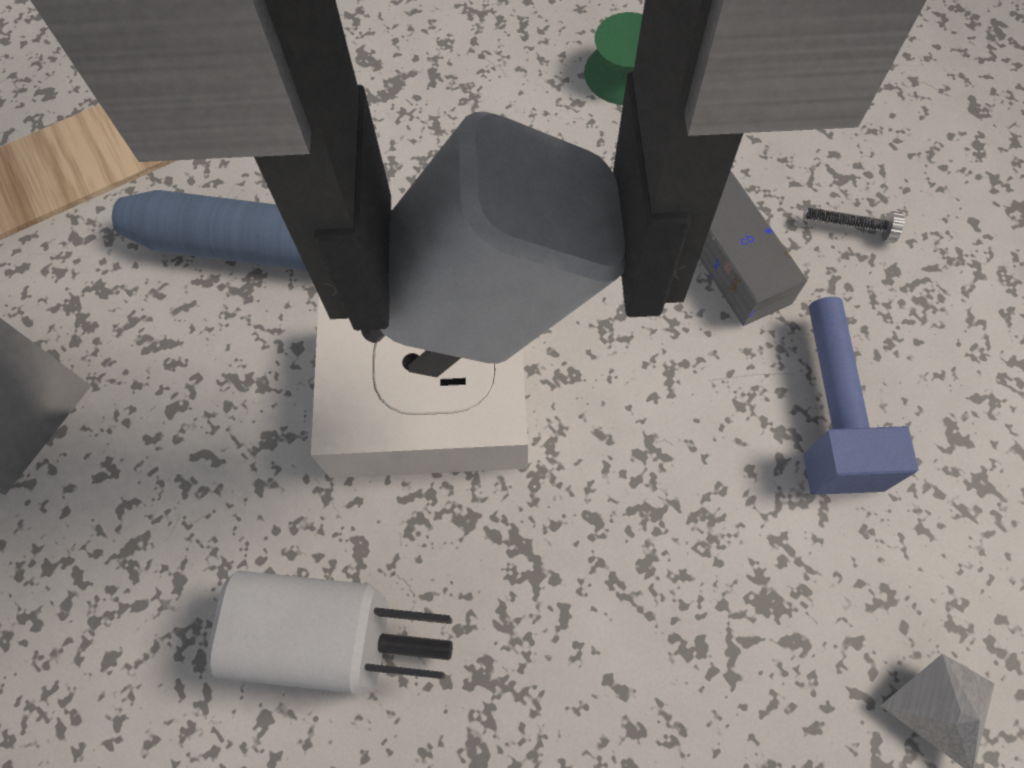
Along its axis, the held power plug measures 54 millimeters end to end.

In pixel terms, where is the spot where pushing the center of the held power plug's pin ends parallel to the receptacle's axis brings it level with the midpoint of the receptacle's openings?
x=428, y=425

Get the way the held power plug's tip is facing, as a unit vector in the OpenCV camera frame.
[-0.53, 0.36, 0.76]

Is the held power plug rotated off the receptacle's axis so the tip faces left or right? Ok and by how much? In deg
Left, 32°

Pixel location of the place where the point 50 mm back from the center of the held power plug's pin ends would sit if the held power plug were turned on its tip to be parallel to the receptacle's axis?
x=347, y=188

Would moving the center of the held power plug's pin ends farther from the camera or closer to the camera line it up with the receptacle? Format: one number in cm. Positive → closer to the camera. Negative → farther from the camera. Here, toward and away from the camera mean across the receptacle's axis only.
-1.72

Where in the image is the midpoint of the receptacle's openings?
x=433, y=360

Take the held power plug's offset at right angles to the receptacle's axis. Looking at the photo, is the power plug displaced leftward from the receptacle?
Yes

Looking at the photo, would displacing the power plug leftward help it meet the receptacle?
No

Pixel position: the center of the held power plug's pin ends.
x=398, y=338

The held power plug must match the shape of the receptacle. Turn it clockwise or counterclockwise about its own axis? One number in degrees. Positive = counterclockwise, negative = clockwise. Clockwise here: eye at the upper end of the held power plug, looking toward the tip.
0

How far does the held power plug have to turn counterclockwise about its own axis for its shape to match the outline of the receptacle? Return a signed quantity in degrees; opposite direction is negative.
0

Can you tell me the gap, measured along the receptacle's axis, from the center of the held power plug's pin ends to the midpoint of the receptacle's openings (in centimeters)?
5.27 cm
